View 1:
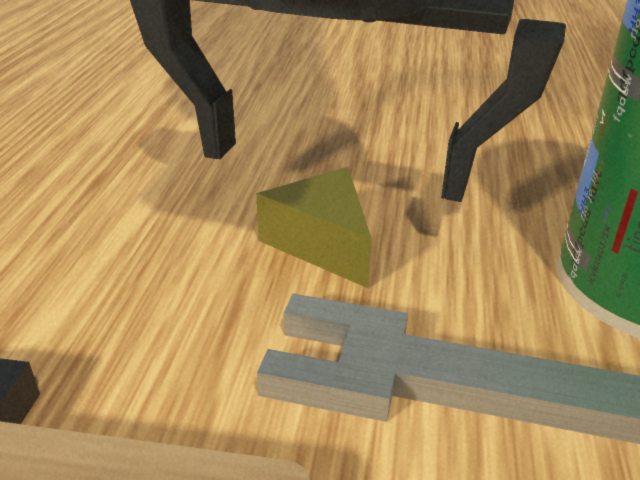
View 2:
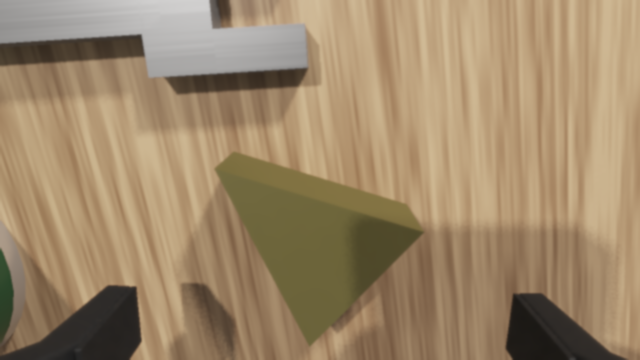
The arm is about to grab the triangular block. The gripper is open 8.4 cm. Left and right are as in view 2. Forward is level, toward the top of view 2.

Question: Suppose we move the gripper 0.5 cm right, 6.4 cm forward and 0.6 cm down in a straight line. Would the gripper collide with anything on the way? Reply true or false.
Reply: false
